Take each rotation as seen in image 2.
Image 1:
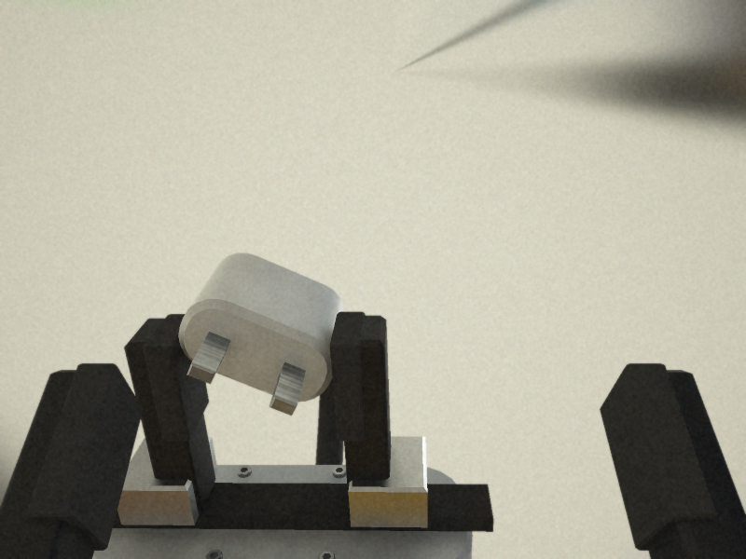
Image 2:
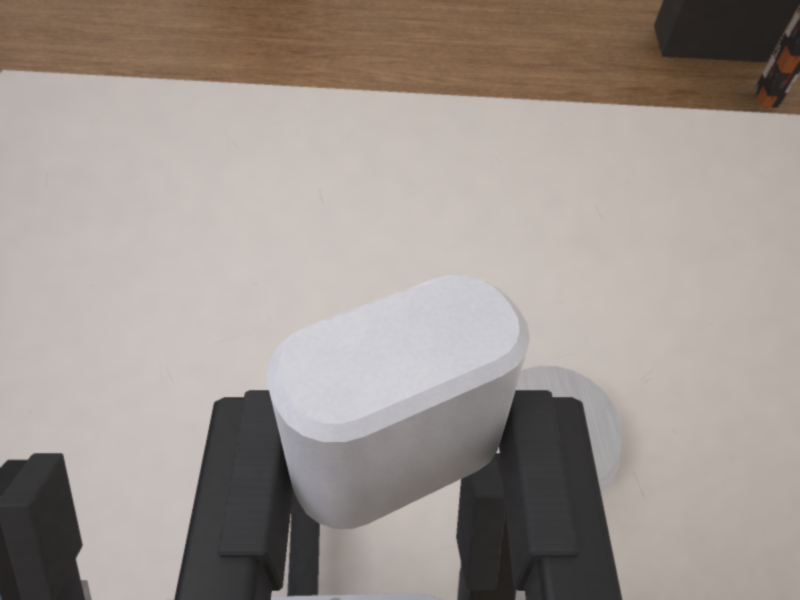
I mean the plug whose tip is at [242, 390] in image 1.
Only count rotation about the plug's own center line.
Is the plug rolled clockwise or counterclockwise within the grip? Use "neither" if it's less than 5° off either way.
Counterclockwise
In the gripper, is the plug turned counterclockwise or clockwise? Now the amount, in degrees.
Counterclockwise, 27°
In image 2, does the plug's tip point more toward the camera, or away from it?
Away
